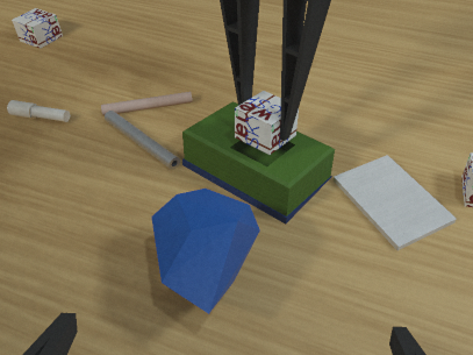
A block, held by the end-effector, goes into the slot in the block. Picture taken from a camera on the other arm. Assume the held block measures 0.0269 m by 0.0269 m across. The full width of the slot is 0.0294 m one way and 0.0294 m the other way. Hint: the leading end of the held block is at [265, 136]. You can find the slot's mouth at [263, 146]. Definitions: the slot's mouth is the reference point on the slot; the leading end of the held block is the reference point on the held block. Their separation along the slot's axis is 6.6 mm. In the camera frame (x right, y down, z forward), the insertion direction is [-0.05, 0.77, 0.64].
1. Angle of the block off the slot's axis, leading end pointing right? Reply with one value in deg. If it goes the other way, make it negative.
0
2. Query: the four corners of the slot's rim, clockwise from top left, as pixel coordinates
[229, 147], [259, 127], [295, 144], [267, 166]
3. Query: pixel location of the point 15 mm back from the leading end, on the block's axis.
[266, 116]
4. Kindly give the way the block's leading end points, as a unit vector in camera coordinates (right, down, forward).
[-0.05, 0.77, 0.64]
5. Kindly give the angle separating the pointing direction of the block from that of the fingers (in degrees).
0
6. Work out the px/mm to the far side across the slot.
0.9
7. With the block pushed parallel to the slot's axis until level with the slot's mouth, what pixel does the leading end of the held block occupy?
[265, 145]
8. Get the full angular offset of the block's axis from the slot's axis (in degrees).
0
